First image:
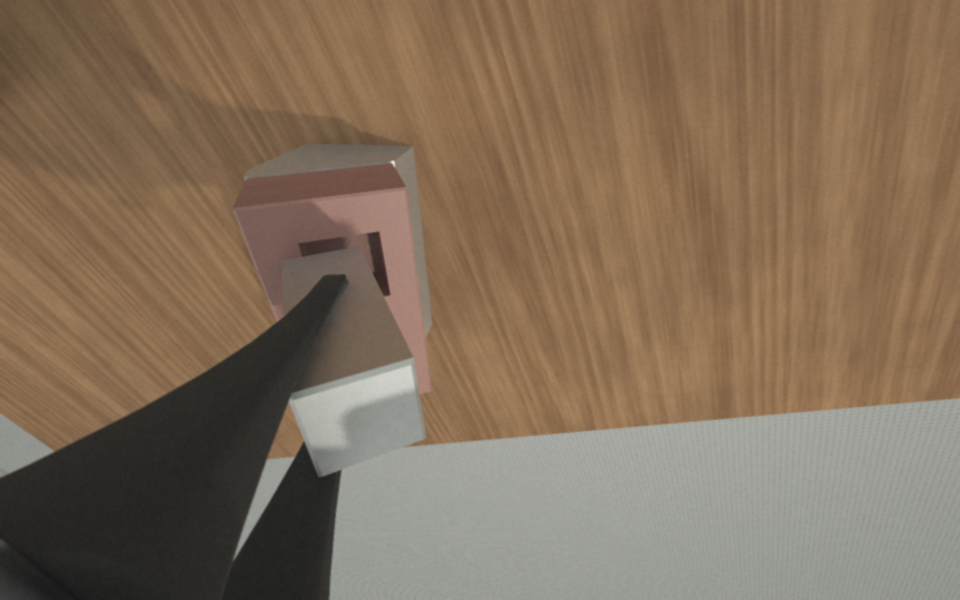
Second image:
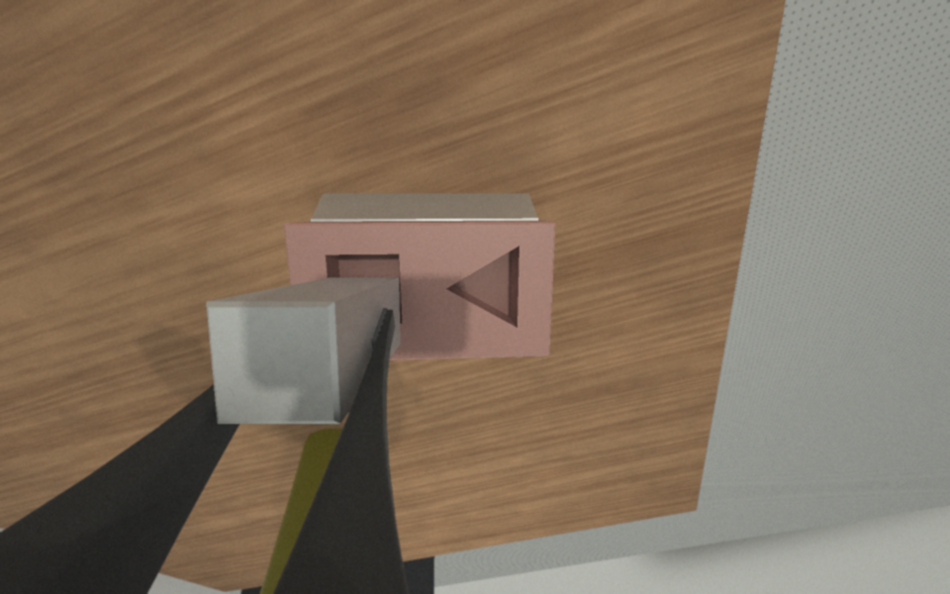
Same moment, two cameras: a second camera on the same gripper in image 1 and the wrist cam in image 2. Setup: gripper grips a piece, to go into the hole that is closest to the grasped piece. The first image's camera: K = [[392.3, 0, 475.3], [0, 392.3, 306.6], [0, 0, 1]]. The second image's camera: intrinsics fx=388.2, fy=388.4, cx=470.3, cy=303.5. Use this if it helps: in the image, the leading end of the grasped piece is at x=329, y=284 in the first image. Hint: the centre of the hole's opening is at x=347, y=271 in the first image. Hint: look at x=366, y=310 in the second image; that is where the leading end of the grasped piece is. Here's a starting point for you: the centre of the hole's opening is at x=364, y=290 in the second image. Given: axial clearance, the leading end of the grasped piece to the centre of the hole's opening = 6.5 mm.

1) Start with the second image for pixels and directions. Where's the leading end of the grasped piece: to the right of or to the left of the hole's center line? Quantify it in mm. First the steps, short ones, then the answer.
Tip at x=366, y=310, hole at x=364, y=290
Gap along the axis ≈ 6.5 mm
Pushed straight in, it lands at x=369, y=307
Its miss has a component of 3.3 px to the right
Scale that way ≈ 2.15 px/mm
Offset = 3.3 / 2.15 = 1.5 mm
=> Right, 1.5 mm

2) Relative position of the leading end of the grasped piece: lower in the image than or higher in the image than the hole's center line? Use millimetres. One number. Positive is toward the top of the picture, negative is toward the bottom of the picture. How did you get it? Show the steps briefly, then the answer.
Tip at x=366, y=310, hole at x=364, y=290
Gap along the axis ≈ 6.5 mm
Pushed straight in, it lands at x=369, y=307
Its miss has a component of 17.1 px toward the bottom of the picture
Scale that way ≈ 2.08 px/mm
Offset = 17.1 / 2.08 = 8.2 mm
=> -8.2

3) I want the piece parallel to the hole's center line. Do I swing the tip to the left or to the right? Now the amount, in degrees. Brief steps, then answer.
Tip at x=366, y=310
50 mm back along its center line: x=326, y=334
If it were straight, that would be at x=337, y=348
The difference has a component of 10.0 px to the left
At about 3.08 px/mm, that's 10.0 / 3.08 = 3.2 mm
Its back end leans asin(3.2 / 50) = 4° that way, so its tip points to the right
=> Left, 4 degrees

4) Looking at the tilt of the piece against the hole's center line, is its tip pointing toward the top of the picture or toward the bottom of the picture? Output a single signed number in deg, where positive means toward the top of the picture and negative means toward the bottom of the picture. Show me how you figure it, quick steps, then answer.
Tip at x=366, y=310
50 mm back along its center line: x=326, y=334
If it were straight, that would be at x=337, y=348
The difference has a component of 14.0 px toward the top of the picture
At about 2.88 px/mm, that's 14.0 / 2.88 = 4.9 mm
Its back end leans asin(4.9 / 50) = 6° that way, so its tip points toward the bottom of the picture
=> -6
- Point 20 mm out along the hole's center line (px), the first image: x=350, y=294
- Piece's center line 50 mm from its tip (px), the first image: x=346, y=348
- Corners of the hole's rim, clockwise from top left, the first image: x=297, y=243, x=379, y=231, x=390, y=295, x=318, y=309
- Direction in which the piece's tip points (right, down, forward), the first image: [-0.40, -0.47, 0.79]
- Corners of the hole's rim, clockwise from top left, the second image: x=325, y=254, x=399, y=254, x=402, y=323, x=331, y=325
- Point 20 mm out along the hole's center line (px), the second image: x=355, y=299
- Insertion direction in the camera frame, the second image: [-0.06, -0.23, 0.97]
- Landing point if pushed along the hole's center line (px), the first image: x=329, y=277
